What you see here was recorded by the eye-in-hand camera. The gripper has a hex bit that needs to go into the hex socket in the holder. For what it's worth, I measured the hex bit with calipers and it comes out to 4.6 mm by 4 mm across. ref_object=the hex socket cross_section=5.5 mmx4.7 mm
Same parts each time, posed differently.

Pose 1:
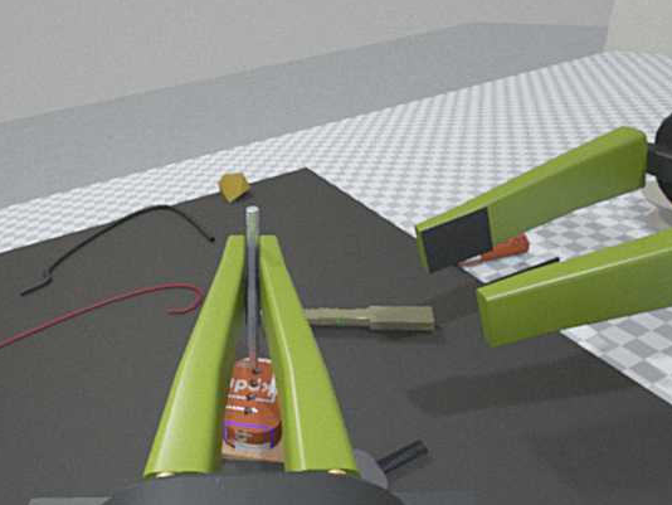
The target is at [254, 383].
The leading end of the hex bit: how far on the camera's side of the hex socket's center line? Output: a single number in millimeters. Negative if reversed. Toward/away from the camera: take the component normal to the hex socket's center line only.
-0.1
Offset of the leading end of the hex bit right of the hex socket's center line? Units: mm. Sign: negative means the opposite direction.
0.0
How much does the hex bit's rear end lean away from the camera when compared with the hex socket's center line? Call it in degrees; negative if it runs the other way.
0
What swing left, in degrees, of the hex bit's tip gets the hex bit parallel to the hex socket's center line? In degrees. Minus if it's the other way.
0
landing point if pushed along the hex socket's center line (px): [254, 383]

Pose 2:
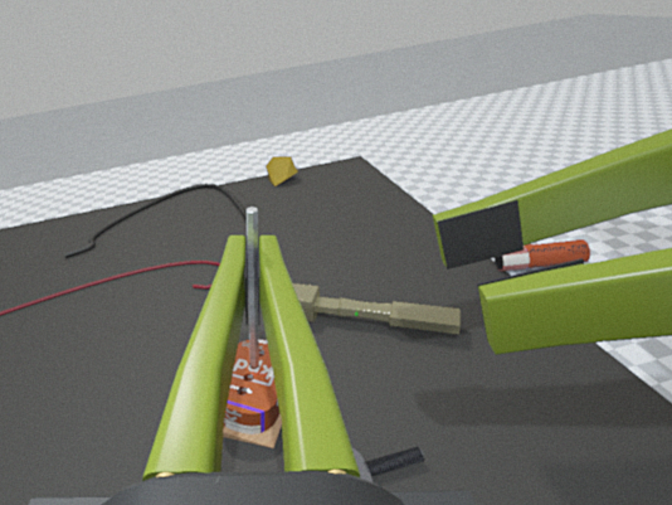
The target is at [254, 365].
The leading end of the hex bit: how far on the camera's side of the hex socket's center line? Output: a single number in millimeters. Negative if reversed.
-0.1
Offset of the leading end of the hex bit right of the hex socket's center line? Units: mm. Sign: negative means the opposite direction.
0.0
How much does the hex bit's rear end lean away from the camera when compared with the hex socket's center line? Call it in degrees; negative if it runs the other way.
0
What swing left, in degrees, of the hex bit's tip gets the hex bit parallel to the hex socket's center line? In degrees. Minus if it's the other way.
0
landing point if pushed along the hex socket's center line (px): [254, 364]

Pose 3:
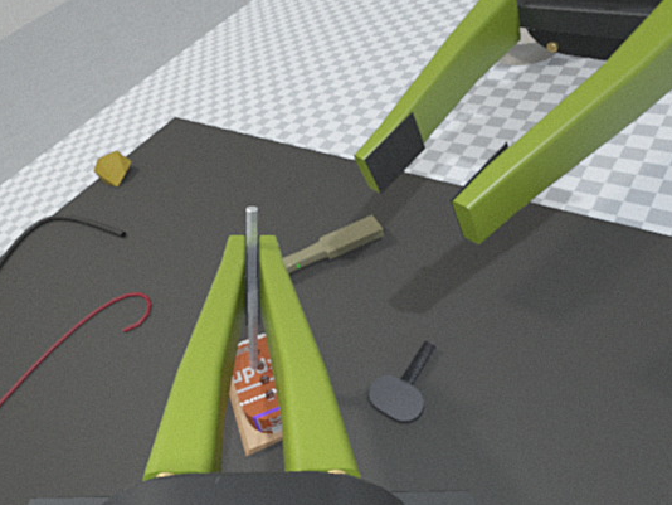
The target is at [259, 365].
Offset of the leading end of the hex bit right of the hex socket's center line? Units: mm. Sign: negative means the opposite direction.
-2.8
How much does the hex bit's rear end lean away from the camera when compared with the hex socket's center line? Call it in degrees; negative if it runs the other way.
8
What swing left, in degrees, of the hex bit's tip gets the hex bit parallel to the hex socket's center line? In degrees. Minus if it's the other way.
-13
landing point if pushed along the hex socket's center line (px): [254, 366]

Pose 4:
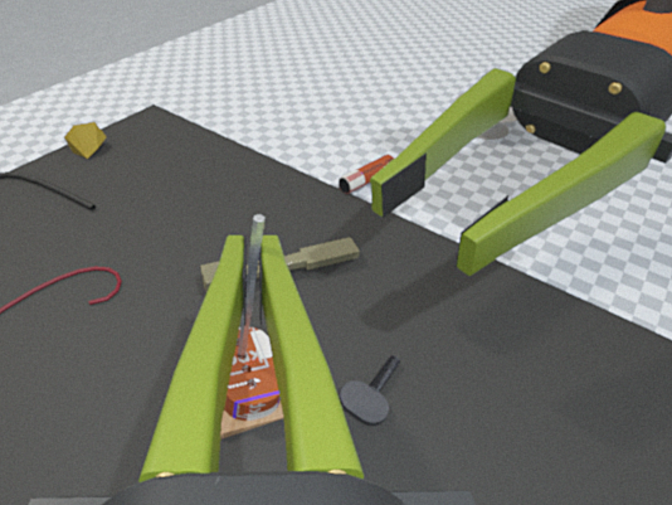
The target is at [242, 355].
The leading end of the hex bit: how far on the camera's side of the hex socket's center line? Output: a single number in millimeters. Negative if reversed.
-0.3
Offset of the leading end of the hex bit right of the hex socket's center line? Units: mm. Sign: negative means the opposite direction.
-0.2
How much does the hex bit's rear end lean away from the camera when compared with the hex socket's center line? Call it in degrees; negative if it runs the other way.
0
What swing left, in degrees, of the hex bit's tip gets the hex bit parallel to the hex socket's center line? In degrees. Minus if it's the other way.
0
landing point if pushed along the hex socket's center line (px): [241, 354]
